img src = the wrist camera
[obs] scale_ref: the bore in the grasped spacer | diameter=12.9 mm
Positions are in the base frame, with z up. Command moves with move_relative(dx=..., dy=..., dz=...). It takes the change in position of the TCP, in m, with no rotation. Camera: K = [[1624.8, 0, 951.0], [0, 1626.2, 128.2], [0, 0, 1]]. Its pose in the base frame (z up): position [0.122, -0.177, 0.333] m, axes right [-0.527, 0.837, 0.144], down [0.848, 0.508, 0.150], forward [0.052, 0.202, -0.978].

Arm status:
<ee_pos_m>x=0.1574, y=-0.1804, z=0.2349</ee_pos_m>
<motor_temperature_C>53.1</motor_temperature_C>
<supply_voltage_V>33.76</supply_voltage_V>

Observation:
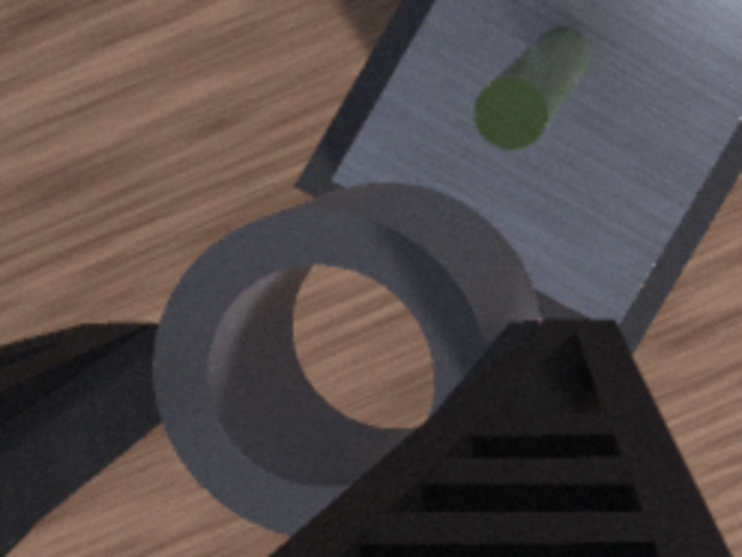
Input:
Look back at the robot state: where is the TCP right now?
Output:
x=0.1574, y=-0.1804, z=0.2349
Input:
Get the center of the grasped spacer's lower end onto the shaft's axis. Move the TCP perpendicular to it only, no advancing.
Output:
move_relative(dx=-0.0015, dy=-0.0030, dz=0.0000)
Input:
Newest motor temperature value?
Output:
53.1 C
